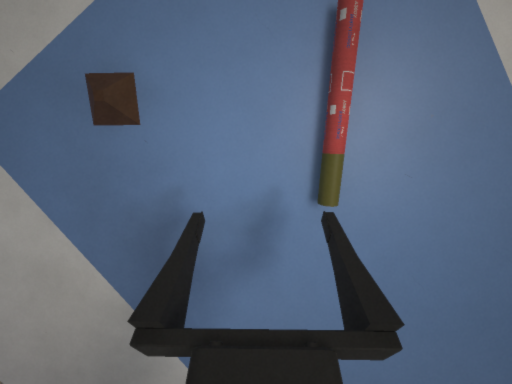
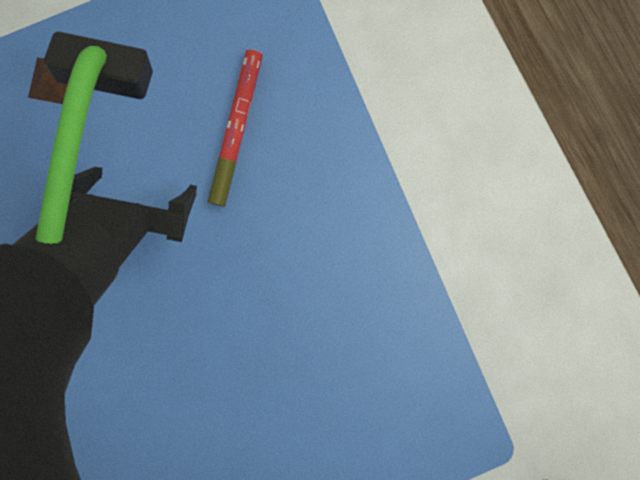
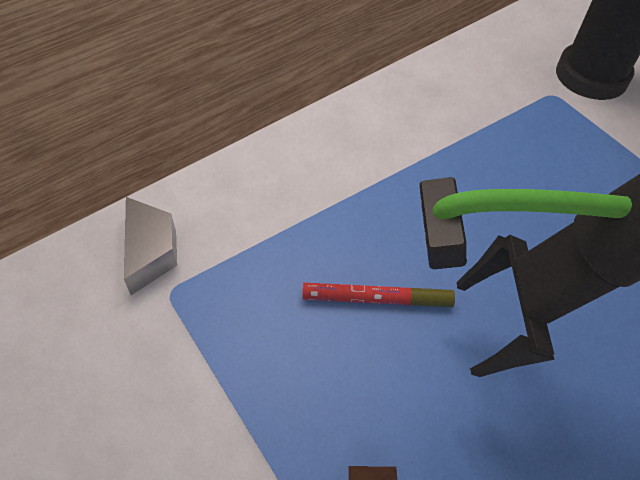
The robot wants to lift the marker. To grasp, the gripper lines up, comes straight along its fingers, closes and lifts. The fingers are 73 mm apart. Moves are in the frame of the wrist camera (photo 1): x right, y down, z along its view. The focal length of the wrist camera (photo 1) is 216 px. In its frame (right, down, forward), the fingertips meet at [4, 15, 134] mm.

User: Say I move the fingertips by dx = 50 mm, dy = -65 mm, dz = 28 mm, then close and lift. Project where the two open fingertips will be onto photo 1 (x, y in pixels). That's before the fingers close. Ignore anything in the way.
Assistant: [278, 126] and [377, 124]

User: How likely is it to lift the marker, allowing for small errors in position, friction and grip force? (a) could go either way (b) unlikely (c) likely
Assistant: c
